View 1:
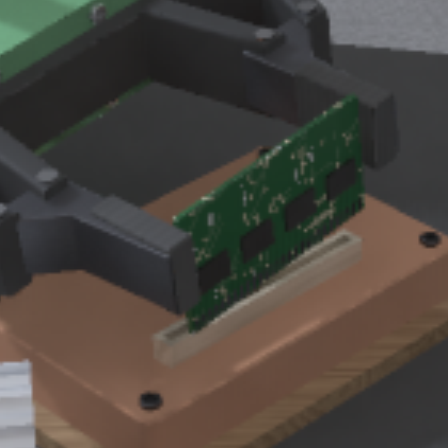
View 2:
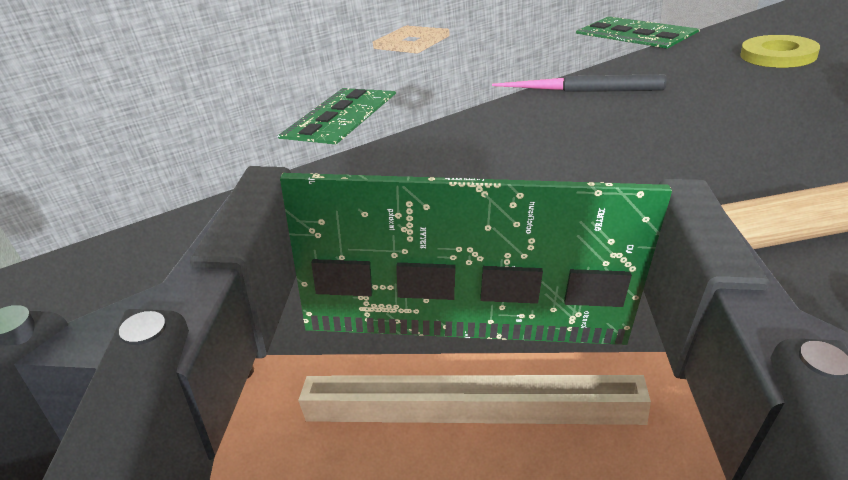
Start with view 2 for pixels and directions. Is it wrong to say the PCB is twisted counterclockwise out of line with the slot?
No

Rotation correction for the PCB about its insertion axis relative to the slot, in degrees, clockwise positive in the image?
+2

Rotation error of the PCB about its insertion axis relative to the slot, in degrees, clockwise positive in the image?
-2

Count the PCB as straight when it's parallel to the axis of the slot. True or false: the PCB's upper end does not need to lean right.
true

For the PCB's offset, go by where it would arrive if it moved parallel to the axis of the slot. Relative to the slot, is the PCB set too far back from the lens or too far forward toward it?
Too far back from the lens, 5.8 mm.

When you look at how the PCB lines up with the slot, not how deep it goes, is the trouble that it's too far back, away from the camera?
Yes

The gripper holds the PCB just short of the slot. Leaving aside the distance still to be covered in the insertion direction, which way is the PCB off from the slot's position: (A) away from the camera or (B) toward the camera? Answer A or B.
A
